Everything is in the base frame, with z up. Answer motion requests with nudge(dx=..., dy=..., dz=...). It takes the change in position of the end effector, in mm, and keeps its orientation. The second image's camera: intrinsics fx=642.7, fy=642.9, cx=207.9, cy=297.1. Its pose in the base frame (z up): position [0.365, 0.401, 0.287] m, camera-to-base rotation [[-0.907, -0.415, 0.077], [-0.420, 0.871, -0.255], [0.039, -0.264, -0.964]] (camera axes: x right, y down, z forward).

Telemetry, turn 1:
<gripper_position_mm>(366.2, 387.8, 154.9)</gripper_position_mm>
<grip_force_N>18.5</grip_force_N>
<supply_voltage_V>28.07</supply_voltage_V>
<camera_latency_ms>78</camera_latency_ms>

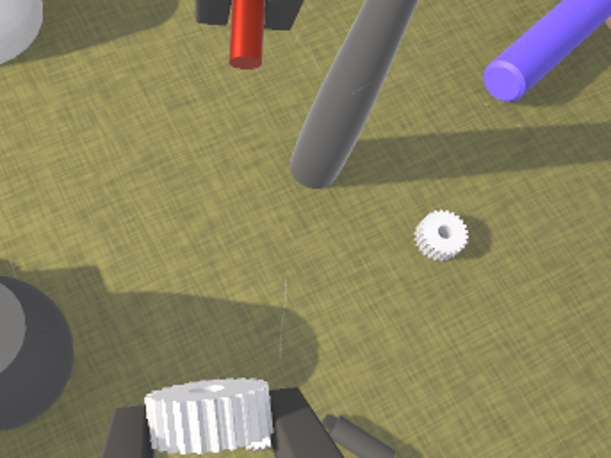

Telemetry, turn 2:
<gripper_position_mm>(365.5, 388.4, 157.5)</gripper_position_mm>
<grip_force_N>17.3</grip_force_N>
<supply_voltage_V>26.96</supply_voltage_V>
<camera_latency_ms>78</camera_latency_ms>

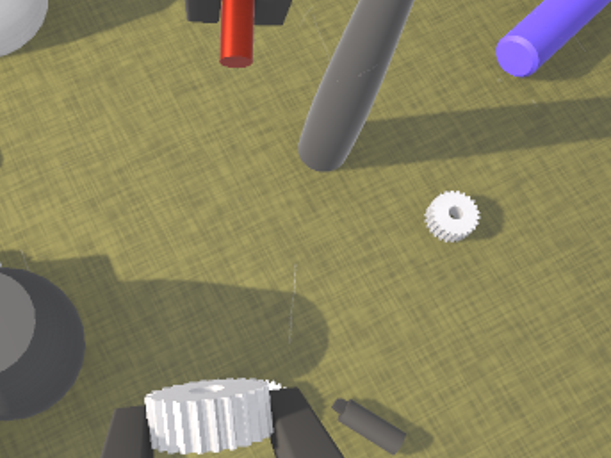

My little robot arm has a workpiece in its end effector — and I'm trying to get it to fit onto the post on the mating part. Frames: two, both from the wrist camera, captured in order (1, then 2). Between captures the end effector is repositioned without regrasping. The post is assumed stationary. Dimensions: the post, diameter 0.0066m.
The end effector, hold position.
nudge(dx=0.0, dy=0.0, dz=0.0)

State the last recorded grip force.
17.3 N

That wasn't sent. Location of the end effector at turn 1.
(366.2, 387.8, 154.9)
